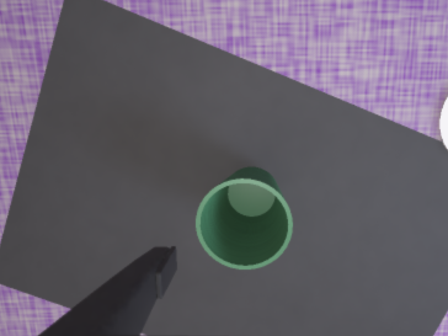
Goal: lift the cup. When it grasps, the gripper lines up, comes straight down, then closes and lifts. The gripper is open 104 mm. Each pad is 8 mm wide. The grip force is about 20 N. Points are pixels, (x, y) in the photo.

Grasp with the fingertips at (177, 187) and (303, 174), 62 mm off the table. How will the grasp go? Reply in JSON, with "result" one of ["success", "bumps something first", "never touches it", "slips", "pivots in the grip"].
{"result": "slips"}
